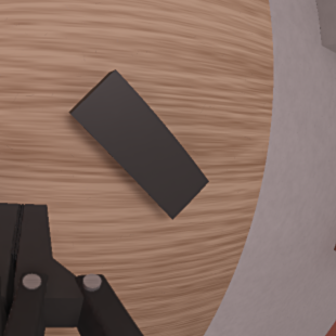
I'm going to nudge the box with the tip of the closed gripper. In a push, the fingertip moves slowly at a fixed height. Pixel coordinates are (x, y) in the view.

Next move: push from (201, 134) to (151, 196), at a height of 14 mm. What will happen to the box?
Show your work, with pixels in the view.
In the view, it goes mostly down.
The center of mass is at (144, 148).
The push's line passes right of the center of mass.
Pushing down, right of the center of mass, turns it clockwise.
Answer: It slides, and turns clockwise by about 40° (seen from above).
